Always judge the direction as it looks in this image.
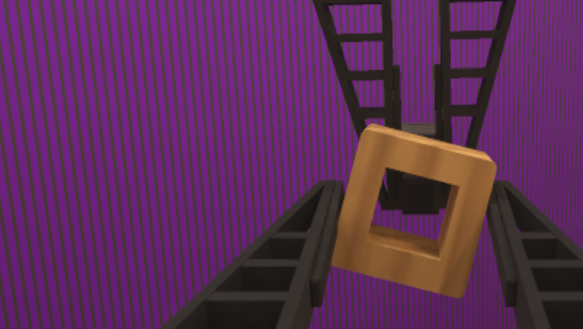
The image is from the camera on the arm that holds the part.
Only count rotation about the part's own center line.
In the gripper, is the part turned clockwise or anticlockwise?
Clockwise

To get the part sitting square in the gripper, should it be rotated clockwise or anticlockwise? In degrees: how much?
Anticlockwise, 14°
